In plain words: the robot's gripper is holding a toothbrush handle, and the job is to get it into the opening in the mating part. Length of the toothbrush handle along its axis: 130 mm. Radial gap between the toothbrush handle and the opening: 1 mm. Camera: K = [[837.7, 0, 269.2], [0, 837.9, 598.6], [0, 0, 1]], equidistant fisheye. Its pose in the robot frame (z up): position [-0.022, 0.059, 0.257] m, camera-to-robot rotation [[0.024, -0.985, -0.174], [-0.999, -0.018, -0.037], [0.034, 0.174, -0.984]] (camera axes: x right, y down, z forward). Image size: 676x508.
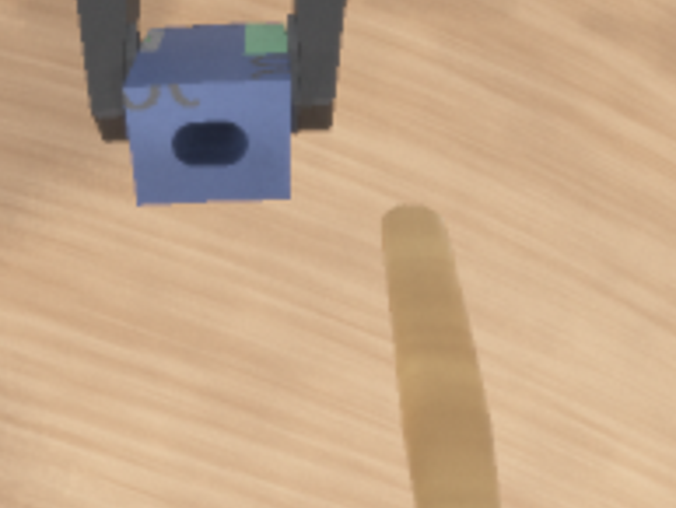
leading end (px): (410, 214)
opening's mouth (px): (210, 144)
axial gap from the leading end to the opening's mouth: 9.9 mm
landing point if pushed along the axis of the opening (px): (402, 188)
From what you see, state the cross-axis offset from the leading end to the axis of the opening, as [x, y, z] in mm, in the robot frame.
[4.8, 32.7, 4.7]
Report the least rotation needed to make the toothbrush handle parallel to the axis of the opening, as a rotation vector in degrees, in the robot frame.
[2, 0, 2]
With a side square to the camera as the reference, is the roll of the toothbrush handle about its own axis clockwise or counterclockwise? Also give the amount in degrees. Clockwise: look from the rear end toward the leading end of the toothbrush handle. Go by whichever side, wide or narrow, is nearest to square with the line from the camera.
clockwise, 14°
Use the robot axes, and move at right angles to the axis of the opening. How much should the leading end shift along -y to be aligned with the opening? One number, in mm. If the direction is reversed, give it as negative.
-32.7
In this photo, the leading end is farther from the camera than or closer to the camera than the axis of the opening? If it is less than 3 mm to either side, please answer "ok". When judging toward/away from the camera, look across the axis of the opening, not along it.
farther
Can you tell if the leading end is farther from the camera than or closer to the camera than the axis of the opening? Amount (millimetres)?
farther, 11.9 mm
